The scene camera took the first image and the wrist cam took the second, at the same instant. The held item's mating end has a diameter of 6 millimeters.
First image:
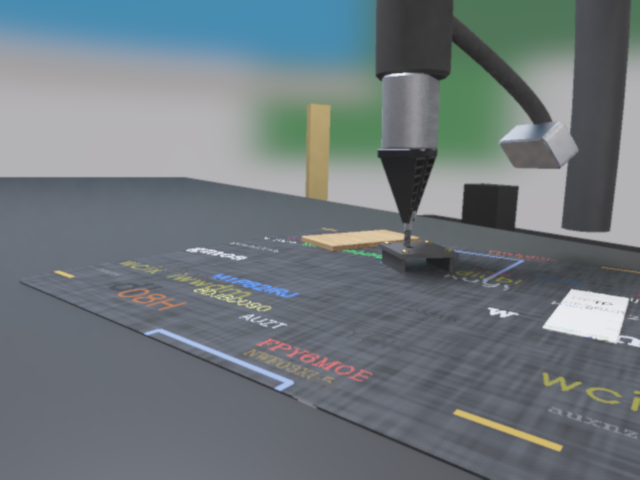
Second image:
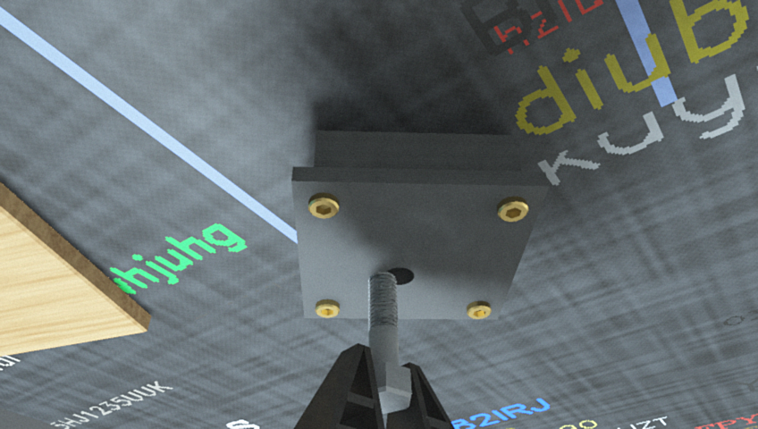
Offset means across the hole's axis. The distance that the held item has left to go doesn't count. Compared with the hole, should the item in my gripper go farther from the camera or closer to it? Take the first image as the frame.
It should go closer to the camera.

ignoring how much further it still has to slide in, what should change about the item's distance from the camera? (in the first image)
make it closer

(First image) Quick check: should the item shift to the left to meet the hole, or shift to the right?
It should shift to the right.
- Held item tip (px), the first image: (406, 246)
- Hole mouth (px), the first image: (409, 247)
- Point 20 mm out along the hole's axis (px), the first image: (410, 221)
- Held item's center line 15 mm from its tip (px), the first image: (408, 227)
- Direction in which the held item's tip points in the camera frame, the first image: [-0.06, 0.99, 0.15]
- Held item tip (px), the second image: (382, 279)
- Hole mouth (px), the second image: (398, 276)
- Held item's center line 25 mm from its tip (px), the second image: (384, 389)
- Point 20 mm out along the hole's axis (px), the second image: (403, 363)
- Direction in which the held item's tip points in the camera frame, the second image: [-0.01, -0.73, 0.68]
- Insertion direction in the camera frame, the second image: [-0.02, -0.76, 0.65]
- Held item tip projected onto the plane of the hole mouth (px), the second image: (382, 278)
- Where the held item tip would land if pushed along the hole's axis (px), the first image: (406, 246)

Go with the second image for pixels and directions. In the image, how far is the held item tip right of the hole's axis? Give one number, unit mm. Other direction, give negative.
-3.5

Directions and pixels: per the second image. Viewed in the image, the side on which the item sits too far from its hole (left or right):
Left
